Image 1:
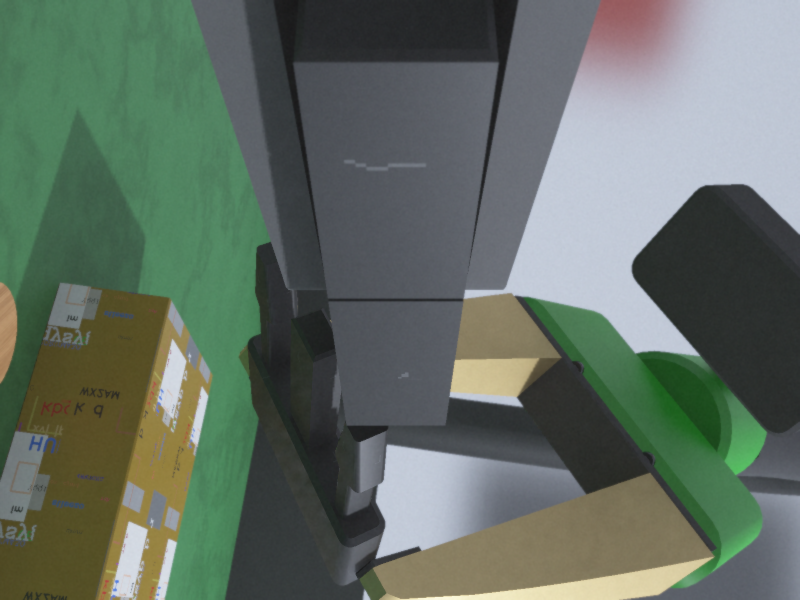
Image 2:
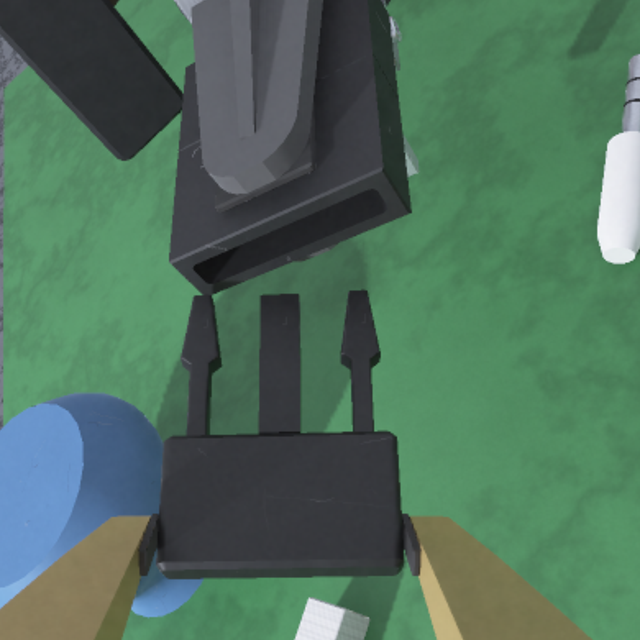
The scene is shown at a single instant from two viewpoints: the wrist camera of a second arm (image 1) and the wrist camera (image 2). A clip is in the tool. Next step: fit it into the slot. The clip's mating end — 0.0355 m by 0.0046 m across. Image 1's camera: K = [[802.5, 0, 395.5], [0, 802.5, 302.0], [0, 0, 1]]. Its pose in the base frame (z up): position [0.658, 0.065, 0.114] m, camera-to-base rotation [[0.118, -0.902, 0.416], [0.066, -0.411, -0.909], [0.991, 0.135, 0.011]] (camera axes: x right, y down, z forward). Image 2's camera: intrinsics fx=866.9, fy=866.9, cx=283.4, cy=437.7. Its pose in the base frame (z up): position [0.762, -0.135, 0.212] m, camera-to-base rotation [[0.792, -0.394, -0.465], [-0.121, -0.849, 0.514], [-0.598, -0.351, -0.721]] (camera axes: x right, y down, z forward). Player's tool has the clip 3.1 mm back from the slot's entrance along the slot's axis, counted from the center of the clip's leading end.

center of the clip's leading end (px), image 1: (318, 332)
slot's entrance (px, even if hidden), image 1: (395, 272)
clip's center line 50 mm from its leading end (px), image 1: (309, 477)
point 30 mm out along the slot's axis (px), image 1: (395, 370)
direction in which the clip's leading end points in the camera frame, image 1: [0.11, -0.55, -0.82]
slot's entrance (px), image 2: (286, 239)
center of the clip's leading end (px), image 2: (280, 299)
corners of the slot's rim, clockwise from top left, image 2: (190, 266), (374, 186), (390, 210), (208, 286)
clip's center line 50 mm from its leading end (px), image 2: (280, 563)
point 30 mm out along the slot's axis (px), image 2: (287, 380)
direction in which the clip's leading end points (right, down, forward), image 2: [0.00, -0.91, 0.41]
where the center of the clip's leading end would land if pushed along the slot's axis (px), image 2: (280, 286)
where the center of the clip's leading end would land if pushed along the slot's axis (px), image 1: (316, 320)

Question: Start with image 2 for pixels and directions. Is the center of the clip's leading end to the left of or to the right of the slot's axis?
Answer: left

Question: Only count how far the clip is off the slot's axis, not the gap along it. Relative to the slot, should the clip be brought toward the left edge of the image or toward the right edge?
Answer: It should be brought toward the right edge.

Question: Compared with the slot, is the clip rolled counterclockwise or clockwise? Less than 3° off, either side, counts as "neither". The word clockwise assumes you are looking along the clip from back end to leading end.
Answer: clockwise

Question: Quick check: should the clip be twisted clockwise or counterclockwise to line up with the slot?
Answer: counterclockwise

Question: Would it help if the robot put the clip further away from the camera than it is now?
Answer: No

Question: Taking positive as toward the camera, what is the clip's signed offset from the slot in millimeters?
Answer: -12.2 mm

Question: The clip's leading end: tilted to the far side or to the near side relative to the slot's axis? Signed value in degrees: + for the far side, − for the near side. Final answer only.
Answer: -8

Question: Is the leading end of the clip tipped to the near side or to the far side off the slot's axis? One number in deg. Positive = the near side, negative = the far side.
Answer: +8

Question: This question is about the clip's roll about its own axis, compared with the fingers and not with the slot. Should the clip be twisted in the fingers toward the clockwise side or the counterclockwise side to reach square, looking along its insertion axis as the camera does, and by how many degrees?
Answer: the clockwise side, 3 degrees
